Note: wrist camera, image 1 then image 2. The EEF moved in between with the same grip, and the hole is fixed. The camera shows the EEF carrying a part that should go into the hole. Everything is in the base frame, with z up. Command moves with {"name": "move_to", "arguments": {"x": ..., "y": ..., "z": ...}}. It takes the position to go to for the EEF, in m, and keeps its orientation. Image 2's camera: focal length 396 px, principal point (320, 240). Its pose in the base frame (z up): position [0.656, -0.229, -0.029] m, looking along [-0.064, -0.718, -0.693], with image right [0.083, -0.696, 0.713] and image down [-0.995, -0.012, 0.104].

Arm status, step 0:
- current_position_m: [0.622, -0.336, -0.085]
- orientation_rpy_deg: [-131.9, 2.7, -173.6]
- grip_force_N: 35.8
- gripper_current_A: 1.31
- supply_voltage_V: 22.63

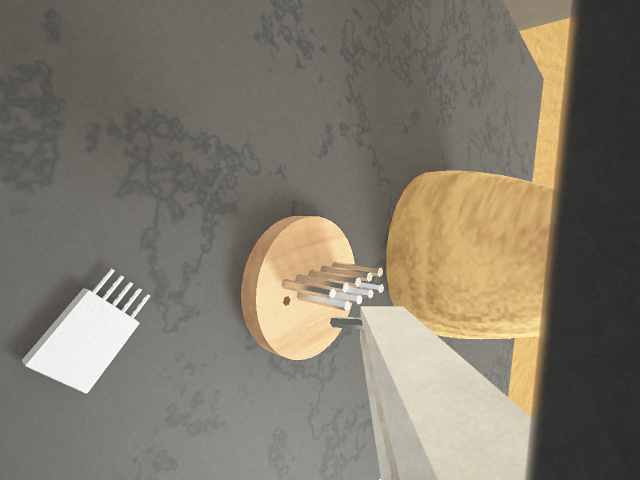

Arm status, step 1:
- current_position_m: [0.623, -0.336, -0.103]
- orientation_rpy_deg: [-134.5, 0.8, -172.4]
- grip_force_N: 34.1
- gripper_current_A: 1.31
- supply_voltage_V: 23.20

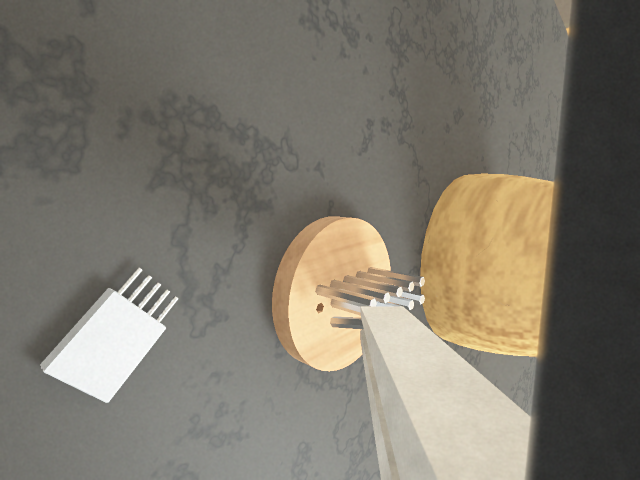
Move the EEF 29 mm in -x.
{"name": "move_to", "arguments": {"x": 0.594, "y": -0.336, "z": -0.103}}
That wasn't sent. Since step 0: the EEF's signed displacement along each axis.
[0.001, 0.000, -0.018]
